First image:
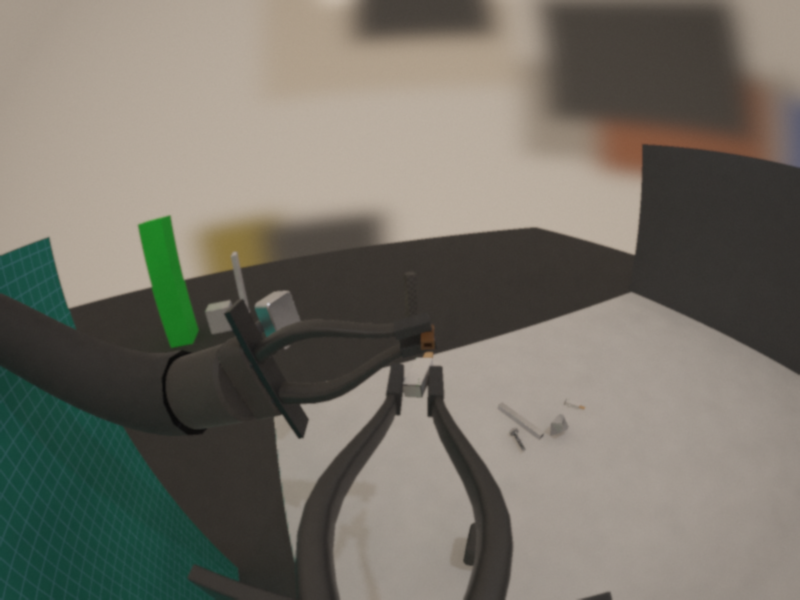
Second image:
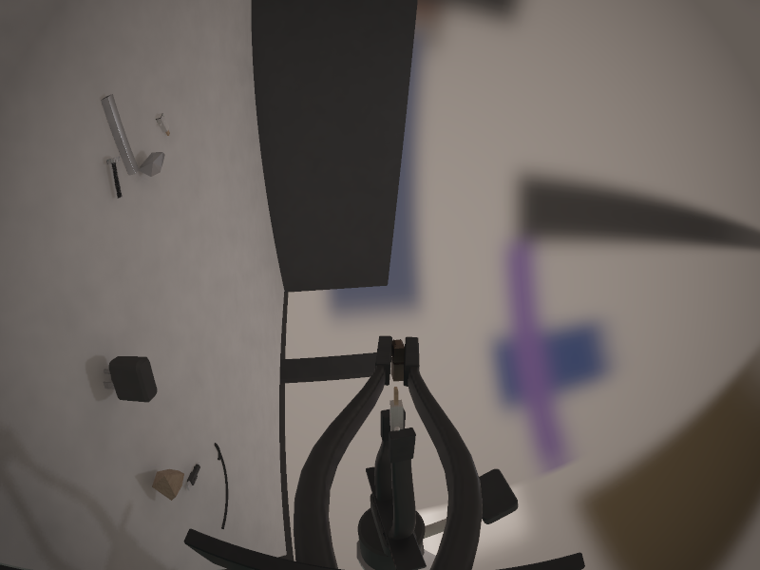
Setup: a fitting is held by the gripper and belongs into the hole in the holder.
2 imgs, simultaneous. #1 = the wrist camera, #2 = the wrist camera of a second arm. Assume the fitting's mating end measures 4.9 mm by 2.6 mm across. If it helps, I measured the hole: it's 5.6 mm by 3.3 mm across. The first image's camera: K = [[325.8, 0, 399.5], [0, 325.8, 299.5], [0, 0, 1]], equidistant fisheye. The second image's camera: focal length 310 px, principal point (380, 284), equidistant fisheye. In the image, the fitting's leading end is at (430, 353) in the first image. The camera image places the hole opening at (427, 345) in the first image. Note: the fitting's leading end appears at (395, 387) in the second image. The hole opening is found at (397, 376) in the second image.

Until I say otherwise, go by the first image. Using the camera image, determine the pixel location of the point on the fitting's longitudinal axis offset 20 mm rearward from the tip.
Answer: (421, 372)
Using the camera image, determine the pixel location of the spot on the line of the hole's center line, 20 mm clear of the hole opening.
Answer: (427, 363)
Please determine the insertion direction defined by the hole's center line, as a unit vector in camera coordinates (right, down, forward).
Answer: [0.08, -0.39, 0.92]
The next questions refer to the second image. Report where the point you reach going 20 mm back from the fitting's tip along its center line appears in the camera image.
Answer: (396, 415)
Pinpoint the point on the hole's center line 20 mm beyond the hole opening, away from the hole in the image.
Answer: (396, 402)
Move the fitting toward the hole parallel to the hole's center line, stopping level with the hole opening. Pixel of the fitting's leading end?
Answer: (396, 375)
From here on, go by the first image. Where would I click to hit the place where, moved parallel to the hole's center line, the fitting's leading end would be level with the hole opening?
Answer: (429, 345)
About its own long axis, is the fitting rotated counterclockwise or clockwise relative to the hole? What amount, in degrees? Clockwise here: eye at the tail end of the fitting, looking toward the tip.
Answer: Hard to tell from this view: somewhere between 11.0° clockwise and 20.0° counterclockwise. A closer look or another angle would help.
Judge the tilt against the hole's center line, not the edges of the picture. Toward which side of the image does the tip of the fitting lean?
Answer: Right
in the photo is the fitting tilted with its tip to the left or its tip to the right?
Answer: right
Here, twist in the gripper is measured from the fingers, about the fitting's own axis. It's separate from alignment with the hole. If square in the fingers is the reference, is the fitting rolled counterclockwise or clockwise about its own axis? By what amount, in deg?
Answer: Can't tell exactly from this view: probably between 8.0° clockwise and 23.0° counterclockwise. I'd look again from closer, or from another side.
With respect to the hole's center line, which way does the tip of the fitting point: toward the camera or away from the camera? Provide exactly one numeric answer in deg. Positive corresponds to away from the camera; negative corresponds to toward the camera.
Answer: -1.2
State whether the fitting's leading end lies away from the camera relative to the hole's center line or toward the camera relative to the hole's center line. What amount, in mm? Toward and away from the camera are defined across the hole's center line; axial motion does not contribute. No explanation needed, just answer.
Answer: 0.3 mm away
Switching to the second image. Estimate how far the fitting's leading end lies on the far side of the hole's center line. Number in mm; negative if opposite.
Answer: 1.3
